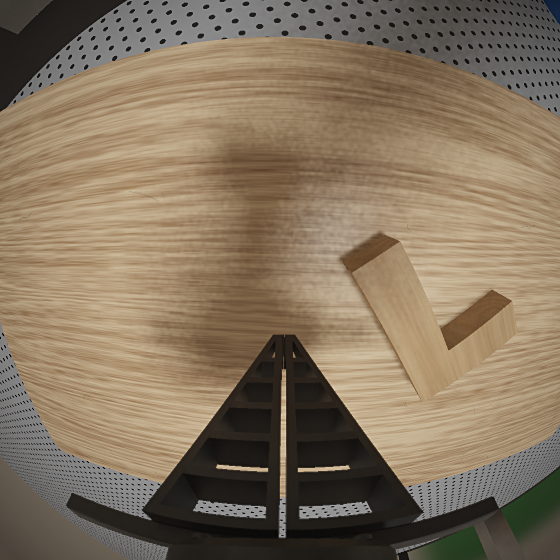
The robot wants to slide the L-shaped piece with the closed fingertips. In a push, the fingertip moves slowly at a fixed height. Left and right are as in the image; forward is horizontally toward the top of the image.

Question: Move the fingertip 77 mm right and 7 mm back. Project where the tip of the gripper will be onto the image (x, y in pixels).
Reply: (416, 345)

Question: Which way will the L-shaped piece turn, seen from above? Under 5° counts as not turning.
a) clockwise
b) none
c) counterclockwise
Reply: b
